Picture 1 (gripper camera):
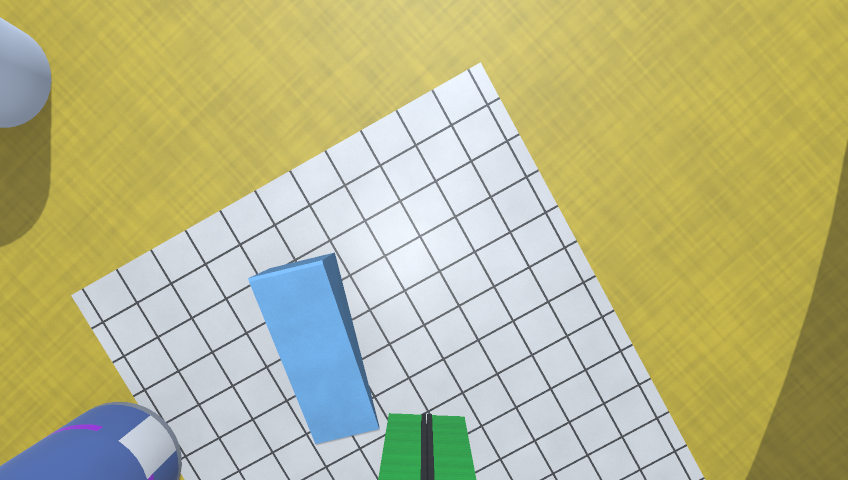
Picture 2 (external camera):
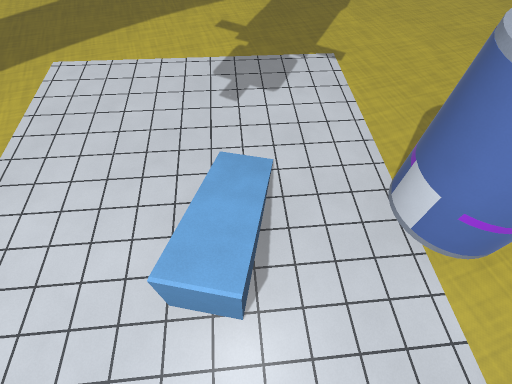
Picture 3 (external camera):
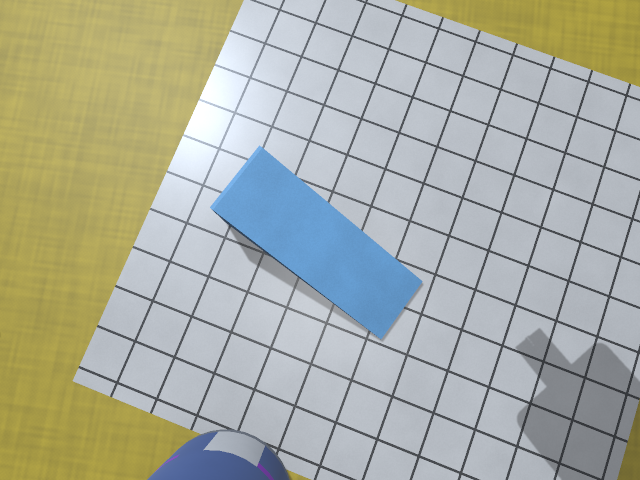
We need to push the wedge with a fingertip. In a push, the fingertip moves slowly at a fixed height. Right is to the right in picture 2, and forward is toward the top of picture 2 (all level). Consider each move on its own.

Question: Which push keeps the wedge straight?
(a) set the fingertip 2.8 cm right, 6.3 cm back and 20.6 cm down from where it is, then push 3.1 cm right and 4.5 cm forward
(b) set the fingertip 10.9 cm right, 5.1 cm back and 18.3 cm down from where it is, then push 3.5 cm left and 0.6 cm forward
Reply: (a)
